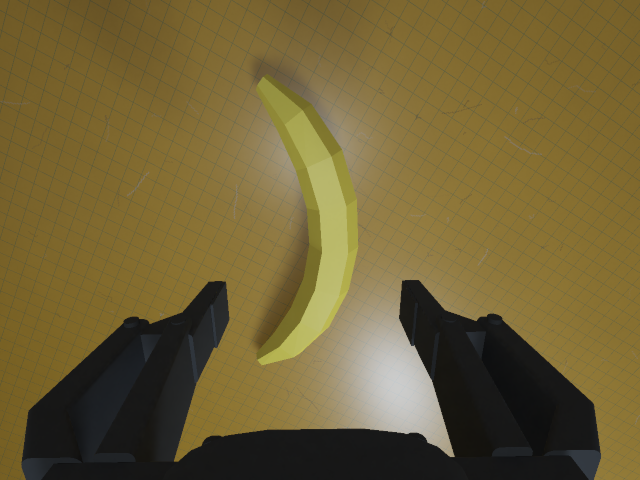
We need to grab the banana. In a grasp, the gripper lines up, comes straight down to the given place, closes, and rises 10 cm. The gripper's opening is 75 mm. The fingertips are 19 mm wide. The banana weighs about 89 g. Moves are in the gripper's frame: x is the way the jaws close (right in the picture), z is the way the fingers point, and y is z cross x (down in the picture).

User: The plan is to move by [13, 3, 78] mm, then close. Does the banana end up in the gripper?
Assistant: Yes.

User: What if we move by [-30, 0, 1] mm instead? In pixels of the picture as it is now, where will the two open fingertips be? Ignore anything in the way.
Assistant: [158, 300] and [331, 299]

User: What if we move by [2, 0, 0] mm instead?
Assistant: [233, 300] and [405, 299]

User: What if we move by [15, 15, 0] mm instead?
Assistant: [263, 331] and [429, 329]

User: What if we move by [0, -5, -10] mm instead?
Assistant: [222, 301] and [408, 299]

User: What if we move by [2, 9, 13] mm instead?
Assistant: [240, 304] and [396, 303]

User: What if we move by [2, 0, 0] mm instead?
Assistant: [231, 300] and [403, 299]

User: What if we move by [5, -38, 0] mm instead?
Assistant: [233, 215] and [420, 215]

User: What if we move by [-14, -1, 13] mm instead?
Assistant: [205, 285] and [364, 284]
